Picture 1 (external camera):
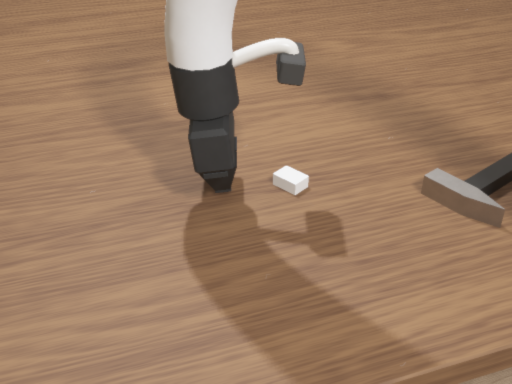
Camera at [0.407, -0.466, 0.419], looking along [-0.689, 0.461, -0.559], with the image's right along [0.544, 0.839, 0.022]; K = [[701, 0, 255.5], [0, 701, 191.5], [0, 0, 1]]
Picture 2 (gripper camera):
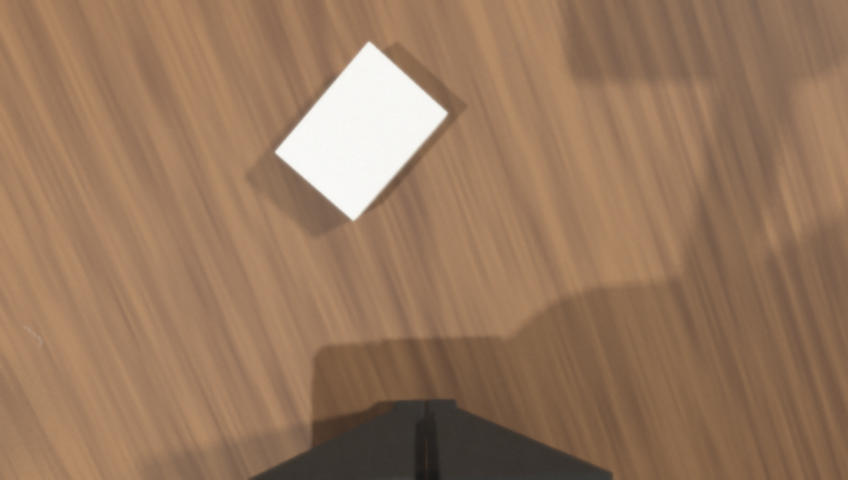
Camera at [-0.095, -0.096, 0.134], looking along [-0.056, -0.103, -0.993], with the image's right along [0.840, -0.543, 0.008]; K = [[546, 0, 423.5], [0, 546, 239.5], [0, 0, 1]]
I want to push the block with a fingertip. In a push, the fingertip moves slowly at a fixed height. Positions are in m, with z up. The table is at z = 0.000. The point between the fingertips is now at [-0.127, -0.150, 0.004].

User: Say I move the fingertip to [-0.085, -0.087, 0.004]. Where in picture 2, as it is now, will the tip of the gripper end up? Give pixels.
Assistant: [432, 117]

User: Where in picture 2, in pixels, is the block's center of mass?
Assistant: [364, 135]

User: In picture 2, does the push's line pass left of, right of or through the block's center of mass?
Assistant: Right of it

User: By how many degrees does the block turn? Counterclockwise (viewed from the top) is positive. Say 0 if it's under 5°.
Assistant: 29
